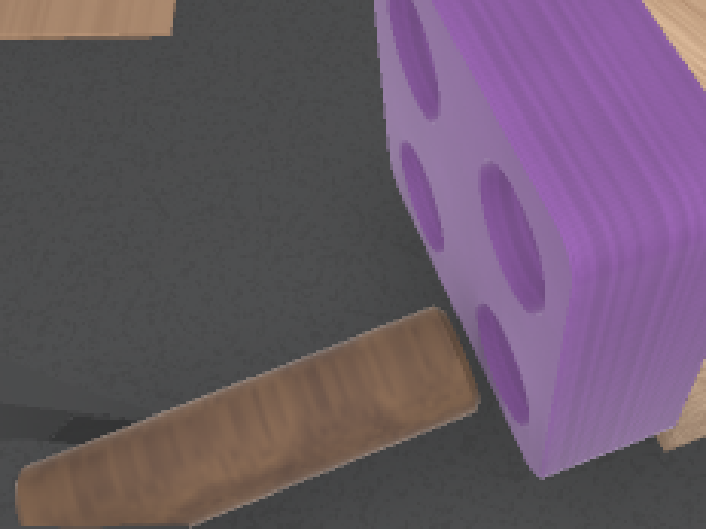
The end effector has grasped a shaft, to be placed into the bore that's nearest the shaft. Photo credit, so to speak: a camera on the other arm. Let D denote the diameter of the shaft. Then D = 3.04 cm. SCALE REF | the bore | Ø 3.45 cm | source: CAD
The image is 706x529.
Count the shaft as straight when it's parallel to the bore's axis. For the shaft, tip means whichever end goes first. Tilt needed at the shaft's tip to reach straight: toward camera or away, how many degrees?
Away, 5.7°
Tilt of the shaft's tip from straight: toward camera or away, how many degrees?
Toward, 5.7°
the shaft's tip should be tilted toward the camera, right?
no
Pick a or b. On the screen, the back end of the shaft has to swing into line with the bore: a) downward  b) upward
b
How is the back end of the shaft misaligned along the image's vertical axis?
Tilted down
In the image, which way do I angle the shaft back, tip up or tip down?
Tip down
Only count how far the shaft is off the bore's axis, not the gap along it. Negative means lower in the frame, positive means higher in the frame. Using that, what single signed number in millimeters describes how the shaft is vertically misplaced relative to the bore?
+6 mm
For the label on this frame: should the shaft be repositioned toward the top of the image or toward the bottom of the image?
Bottom
